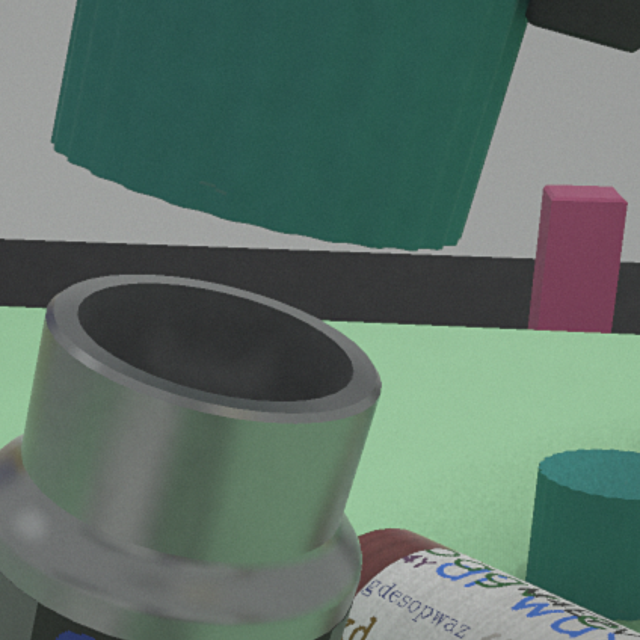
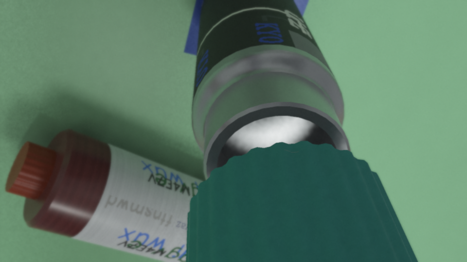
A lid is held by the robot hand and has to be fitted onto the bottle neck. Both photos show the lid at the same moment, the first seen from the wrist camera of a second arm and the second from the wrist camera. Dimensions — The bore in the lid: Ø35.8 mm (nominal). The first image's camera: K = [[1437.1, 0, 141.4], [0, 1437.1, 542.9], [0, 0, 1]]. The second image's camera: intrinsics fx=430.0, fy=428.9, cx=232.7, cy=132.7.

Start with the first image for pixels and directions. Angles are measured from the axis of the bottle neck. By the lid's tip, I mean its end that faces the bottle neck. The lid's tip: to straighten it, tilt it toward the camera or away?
Away, by 5.2°.
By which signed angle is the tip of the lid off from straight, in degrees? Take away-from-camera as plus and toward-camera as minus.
-5.2°
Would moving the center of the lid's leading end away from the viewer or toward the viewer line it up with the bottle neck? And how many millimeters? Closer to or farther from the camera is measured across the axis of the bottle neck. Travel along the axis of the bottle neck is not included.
0.3 mm toward
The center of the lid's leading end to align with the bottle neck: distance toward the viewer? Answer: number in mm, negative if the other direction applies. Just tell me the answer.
0.3
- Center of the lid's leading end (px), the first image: (256, 186)
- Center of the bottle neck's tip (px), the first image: (216, 338)
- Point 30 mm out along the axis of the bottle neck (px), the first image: (291, 32)
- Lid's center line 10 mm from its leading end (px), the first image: (282, 79)
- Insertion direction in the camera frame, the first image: [-0.20, 0.85, 0.49]
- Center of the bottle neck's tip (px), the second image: (277, 167)
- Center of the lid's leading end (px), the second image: (285, 216)
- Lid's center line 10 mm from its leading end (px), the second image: (294, 258)
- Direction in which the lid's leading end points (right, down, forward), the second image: [-0.06, -0.62, 0.78]
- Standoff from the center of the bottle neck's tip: 15.7 mm
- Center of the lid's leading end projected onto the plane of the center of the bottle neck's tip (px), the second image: (276, 169)
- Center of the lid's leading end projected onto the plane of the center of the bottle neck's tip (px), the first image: (218, 337)
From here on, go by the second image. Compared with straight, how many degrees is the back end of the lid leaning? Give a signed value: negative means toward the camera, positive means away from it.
+5.2°
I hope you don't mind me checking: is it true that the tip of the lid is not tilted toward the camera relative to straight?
No
